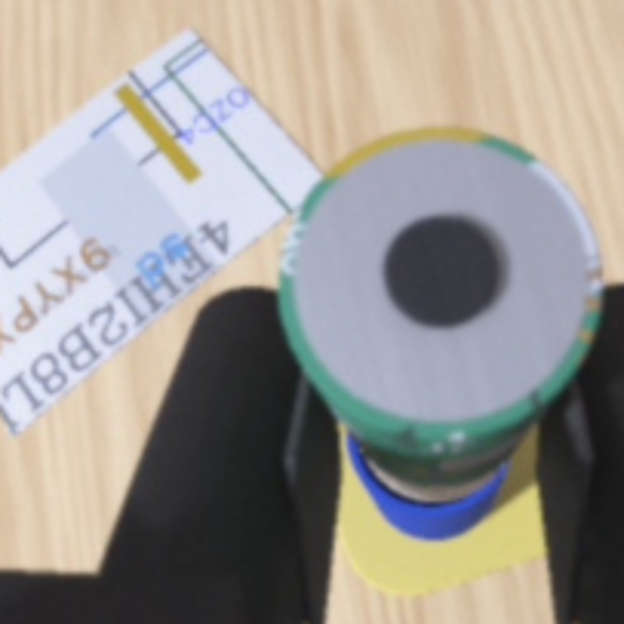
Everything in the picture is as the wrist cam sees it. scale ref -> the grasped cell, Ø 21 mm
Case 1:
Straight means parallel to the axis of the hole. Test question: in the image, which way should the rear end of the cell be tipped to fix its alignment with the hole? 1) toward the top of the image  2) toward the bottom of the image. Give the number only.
1
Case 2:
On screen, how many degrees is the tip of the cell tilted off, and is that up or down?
4°, up
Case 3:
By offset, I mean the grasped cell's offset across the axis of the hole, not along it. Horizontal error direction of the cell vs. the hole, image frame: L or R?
R
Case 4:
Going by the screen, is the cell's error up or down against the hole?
The error is down on the screen.
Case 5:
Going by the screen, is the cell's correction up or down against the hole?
The correction is up on the screen.
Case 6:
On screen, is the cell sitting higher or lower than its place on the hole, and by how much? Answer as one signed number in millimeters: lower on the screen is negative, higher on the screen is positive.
-1.7 mm
